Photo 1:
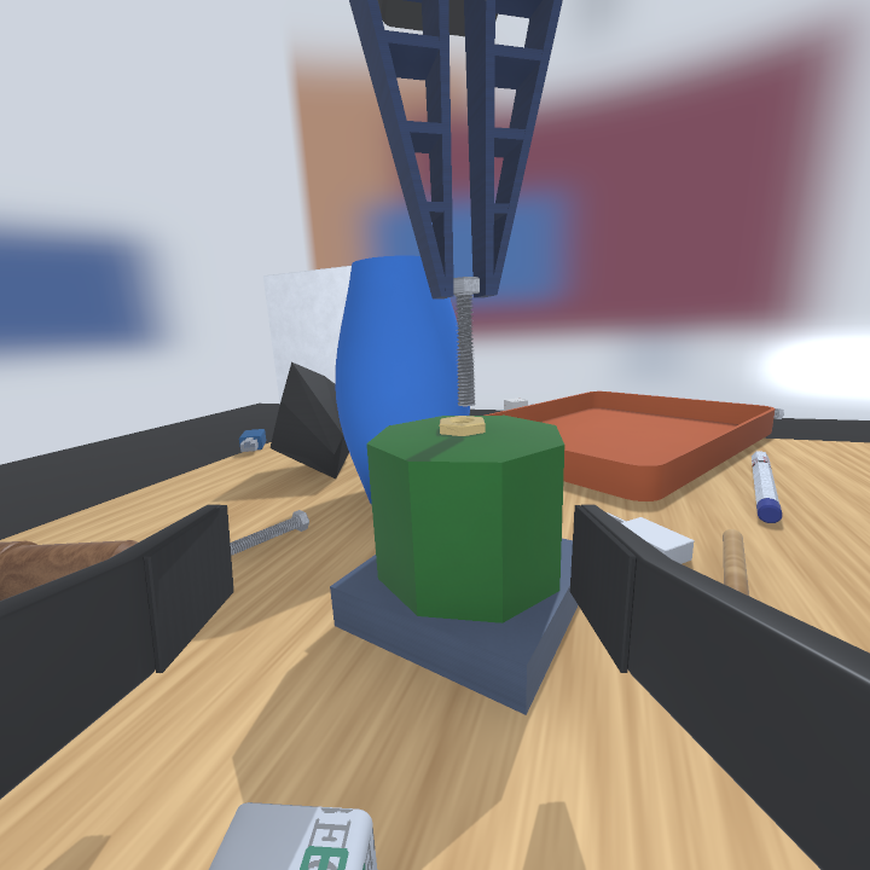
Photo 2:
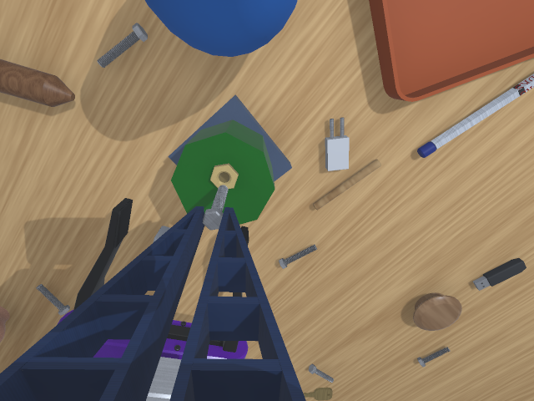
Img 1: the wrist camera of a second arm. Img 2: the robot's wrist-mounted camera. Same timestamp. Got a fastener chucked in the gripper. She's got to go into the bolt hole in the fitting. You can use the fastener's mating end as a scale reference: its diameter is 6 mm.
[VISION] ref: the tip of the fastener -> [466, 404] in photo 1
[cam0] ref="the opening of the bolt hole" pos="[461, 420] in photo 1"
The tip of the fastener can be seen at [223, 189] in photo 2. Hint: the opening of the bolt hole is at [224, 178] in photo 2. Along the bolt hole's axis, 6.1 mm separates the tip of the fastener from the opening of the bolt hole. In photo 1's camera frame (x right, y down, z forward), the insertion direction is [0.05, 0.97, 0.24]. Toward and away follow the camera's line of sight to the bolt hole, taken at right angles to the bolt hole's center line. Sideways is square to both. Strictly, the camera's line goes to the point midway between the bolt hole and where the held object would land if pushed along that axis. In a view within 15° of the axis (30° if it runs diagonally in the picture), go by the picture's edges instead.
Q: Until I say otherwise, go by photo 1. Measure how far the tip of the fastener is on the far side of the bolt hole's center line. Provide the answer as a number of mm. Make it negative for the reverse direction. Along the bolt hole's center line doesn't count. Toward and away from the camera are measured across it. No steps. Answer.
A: -4.5
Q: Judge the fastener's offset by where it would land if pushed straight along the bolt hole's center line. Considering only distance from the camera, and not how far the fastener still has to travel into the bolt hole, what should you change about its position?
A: Move it farther from the camera
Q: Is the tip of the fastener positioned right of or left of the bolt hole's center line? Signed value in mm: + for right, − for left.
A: 1.7
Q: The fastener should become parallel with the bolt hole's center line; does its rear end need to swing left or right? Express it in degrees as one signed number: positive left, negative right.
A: 0
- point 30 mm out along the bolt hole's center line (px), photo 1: [459, 329]
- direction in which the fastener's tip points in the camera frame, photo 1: [0.05, 0.97, 0.24]
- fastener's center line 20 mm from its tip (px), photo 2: [218, 203]
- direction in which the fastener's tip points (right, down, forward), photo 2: [-0.02, -0.43, 0.90]
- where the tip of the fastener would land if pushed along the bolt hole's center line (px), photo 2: [224, 185]
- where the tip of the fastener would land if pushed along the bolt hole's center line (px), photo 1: [467, 423]
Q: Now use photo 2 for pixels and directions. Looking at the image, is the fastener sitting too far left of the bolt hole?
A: No
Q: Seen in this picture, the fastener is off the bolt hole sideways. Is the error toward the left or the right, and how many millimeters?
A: Toward the right, 1.6 mm
